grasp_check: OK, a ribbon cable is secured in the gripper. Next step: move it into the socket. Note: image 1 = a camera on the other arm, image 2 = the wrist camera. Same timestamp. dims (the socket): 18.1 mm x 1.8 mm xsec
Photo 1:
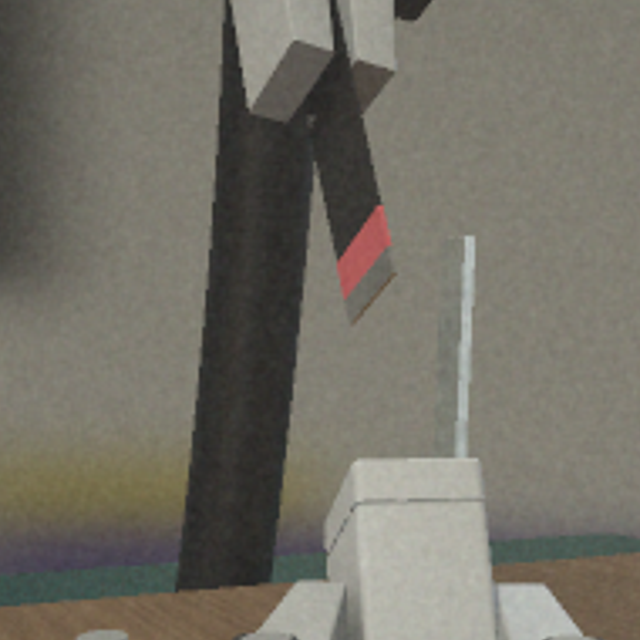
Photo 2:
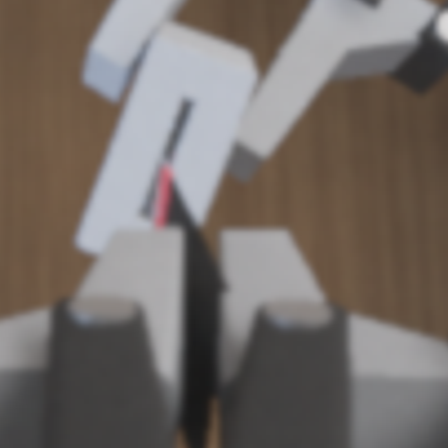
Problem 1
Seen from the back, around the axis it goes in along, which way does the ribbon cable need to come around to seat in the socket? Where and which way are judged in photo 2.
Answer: Clockwise
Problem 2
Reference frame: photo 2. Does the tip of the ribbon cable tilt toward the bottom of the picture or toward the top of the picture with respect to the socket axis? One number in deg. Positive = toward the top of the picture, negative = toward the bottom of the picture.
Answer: 2
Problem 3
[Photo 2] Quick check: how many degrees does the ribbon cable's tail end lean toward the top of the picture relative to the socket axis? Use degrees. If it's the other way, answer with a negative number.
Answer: -2
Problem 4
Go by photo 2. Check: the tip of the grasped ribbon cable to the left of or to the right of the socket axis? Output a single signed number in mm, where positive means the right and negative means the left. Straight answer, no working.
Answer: -1
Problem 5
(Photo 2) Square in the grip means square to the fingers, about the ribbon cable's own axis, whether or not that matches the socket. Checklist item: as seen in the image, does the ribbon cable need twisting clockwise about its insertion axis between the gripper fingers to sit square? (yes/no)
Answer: No
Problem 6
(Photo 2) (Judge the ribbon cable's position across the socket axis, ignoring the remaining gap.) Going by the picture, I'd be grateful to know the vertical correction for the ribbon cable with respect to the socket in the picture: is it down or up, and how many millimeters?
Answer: Up, 3 mm
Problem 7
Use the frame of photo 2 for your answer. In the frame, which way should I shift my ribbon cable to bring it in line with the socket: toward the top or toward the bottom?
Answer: top
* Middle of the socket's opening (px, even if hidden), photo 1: (394, 493)
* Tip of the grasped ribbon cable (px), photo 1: (372, 300)
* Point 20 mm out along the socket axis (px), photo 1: (383, 351)
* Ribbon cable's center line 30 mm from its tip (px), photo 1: (331, 112)
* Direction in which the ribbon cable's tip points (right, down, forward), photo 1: [0.20, 0.96, -0.20]
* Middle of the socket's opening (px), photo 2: (166, 160)
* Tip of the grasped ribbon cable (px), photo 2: (153, 229)
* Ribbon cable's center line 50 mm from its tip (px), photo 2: (210, 382)
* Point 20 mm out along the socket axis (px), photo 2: (162, 188)
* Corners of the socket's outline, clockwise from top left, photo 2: (183, 97), (195, 102), (149, 222), (137, 218)
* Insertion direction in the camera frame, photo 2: [0.02, -0.10, 1.00]
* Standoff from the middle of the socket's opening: 29 mm
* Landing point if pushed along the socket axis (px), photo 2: (161, 183)
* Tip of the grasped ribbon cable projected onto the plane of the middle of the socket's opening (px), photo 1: (387, 499)
